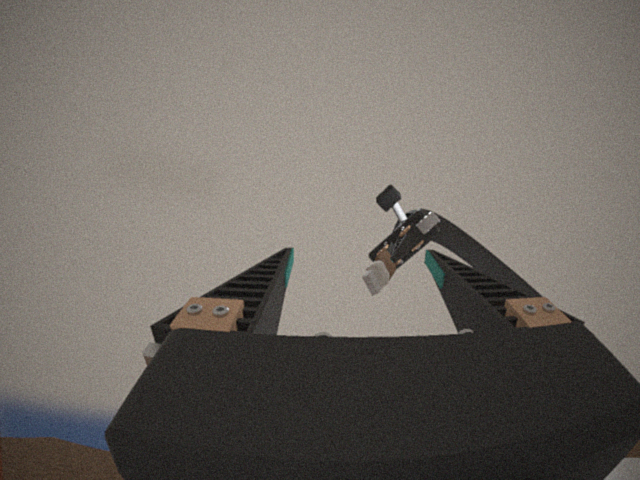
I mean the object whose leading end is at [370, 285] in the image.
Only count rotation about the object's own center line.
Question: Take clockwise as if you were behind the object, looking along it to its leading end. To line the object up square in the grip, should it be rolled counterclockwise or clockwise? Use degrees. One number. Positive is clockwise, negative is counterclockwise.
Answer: 14.2
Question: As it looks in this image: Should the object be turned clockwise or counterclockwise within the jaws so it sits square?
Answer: counterclockwise
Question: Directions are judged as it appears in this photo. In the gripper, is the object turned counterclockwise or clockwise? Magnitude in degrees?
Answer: 14.2 degrees clockwise
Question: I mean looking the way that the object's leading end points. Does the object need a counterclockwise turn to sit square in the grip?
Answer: no
